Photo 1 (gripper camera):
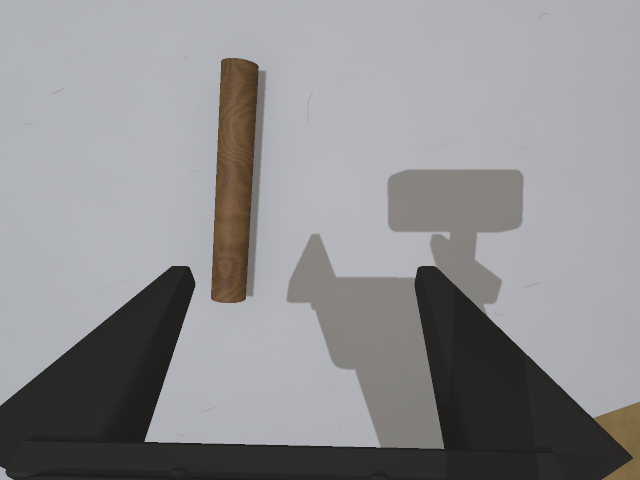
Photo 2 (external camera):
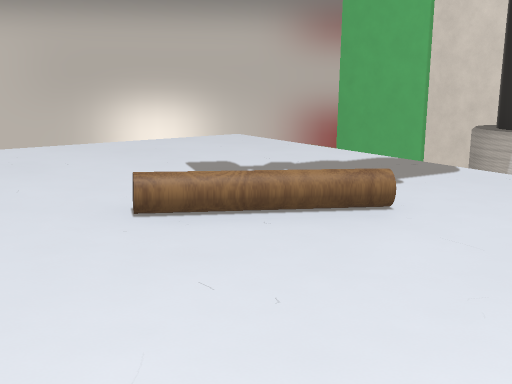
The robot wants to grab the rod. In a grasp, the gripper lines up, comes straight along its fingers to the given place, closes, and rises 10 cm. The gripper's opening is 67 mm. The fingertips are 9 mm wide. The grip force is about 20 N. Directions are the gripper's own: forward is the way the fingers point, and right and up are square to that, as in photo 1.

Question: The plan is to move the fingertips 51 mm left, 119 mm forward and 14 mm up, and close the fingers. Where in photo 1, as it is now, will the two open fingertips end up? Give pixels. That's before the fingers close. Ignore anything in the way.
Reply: [154, 88] and [281, 85]

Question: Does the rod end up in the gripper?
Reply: No

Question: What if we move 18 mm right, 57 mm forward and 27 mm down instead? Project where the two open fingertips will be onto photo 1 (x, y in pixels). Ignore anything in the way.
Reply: [281, 224] and [427, 224]

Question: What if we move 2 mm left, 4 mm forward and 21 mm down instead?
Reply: [204, 307] and [398, 308]

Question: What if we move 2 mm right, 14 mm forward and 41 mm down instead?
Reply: [233, 319] and [400, 320]

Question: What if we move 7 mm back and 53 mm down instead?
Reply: [223, 383] and [398, 386]
